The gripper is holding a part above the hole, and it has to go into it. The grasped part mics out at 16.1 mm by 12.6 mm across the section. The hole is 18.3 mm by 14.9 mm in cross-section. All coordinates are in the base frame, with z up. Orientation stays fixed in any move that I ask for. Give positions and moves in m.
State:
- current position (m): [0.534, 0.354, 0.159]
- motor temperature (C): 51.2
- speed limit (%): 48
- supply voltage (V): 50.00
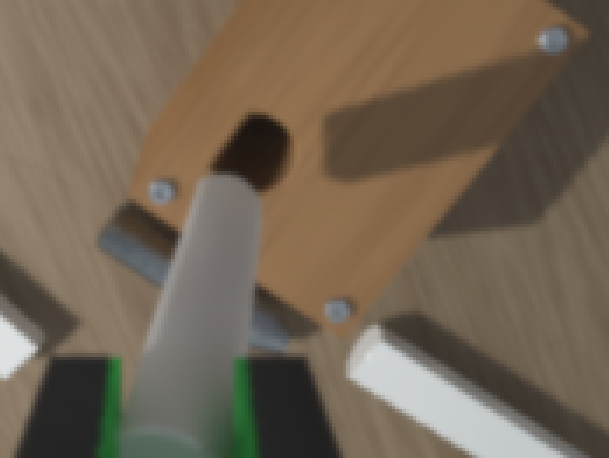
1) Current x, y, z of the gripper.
[0.534, 0.354, 0.159]
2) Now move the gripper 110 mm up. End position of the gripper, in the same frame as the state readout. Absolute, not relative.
[0.534, 0.354, 0.269]
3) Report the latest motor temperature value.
51.2 C
